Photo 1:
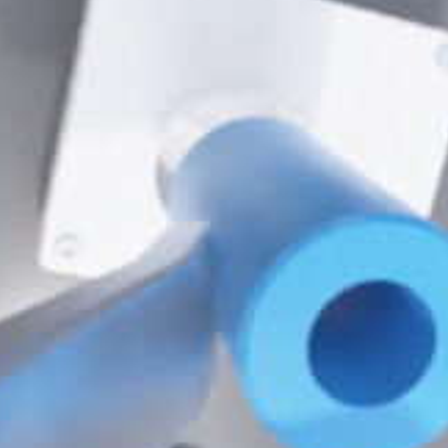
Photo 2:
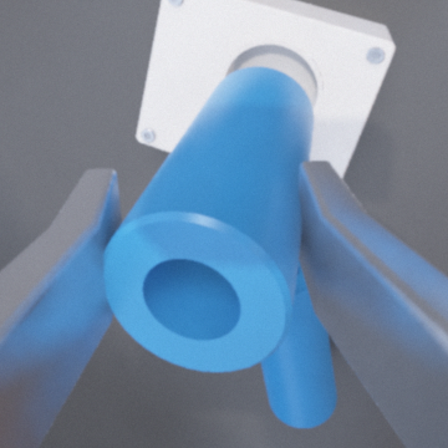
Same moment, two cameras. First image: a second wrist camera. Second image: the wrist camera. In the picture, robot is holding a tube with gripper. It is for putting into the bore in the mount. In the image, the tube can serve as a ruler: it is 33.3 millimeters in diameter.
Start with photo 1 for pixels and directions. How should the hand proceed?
It's lined up and straight, so push it straight in.
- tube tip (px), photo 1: (255, 202)
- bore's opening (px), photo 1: (234, 175)
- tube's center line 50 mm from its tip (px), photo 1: (320, 280)
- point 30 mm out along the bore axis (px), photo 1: (260, 207)
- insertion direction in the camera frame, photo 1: [-0.26, -0.24, 0.93]
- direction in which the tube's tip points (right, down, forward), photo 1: [-0.27, -0.25, 0.93]
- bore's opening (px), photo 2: (269, 89)
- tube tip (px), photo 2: (259, 117)
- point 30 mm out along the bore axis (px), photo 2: (257, 124)
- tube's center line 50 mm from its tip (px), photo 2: (224, 209)
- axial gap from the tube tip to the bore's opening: 25 mm
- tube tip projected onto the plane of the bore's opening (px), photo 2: (269, 89)
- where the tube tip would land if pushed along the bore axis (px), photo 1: (234, 176)
